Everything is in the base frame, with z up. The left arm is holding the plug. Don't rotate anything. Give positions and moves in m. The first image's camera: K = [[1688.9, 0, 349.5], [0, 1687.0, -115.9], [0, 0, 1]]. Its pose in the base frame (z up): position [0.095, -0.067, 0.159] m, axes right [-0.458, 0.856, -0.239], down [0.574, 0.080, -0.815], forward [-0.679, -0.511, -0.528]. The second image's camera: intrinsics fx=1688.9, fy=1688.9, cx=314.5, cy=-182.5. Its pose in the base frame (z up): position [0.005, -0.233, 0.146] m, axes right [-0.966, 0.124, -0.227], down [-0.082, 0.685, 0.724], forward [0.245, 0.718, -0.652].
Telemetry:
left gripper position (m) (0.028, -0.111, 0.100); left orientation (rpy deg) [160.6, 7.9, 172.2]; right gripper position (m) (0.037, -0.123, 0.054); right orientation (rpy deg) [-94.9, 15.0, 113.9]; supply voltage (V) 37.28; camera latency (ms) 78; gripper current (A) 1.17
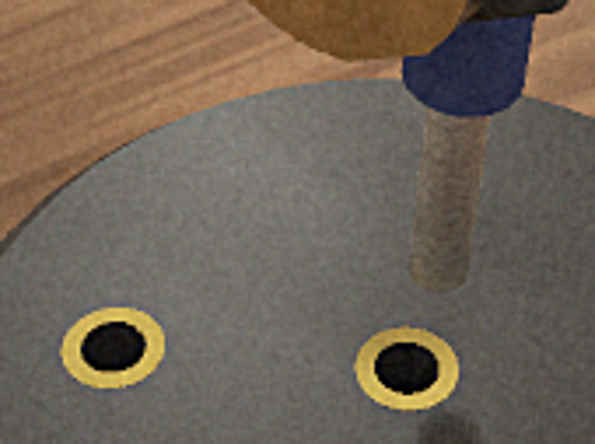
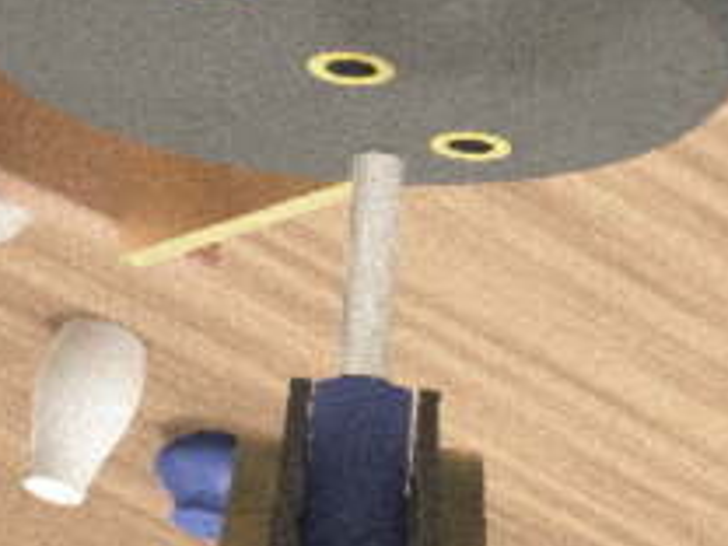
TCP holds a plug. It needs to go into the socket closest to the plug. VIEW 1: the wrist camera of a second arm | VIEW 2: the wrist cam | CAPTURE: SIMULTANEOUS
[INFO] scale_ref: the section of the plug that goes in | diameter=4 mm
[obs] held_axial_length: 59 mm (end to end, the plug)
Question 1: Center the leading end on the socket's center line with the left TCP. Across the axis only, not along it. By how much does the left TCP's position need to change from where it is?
(0.003, -0.001, 0.000)
